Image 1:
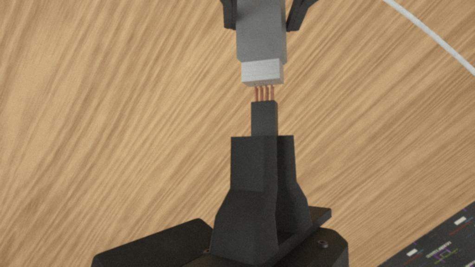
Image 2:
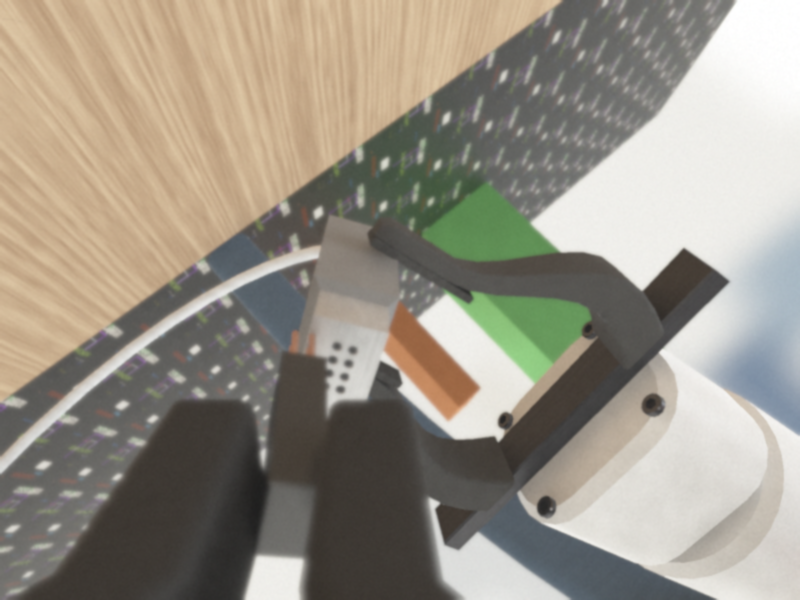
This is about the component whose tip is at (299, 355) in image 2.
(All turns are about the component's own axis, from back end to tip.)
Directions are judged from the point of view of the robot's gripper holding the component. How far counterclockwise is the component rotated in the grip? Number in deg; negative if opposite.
-15
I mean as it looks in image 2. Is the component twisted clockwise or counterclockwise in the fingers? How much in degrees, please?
15° clockwise
